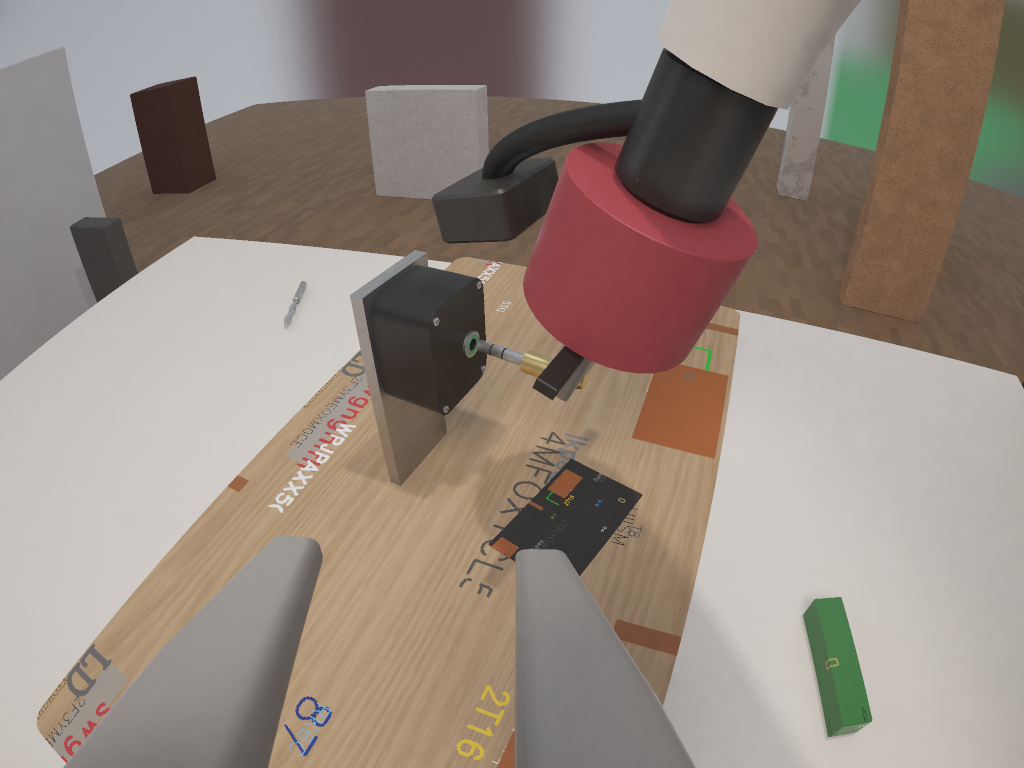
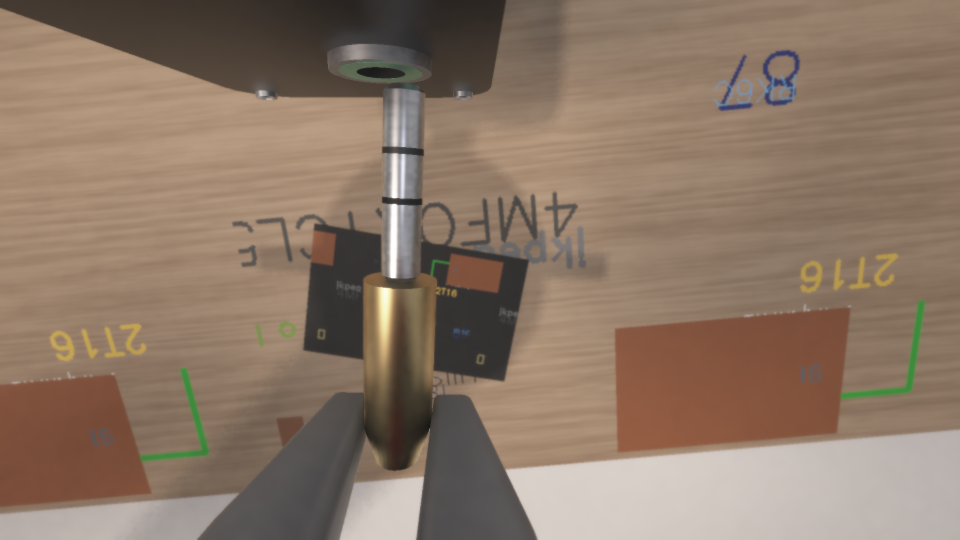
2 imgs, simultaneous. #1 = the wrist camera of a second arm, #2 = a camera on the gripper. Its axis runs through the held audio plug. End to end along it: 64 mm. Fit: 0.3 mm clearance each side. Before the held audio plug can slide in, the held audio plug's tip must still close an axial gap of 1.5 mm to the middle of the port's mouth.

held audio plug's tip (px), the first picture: (478, 344)
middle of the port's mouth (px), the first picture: (472, 344)
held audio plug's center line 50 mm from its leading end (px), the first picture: (560, 373)
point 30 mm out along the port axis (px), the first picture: (522, 359)
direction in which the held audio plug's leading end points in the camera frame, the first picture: [-0.86, -0.31, 0.41]
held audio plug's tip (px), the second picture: (404, 86)
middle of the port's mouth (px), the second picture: (381, 72)
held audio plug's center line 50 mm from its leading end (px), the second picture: (398, 388)
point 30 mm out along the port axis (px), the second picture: (391, 273)
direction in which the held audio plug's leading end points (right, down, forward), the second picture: [0.06, -0.97, -0.22]
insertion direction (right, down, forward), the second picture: [0.00, -0.98, -0.22]
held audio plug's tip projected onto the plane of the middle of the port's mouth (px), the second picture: (404, 75)
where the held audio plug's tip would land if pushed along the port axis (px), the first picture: (475, 344)

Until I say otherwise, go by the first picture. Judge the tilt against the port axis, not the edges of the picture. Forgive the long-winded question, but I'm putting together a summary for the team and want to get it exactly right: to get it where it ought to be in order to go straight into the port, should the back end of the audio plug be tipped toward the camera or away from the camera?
Away

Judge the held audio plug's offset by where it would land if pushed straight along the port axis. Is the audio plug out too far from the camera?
Yes
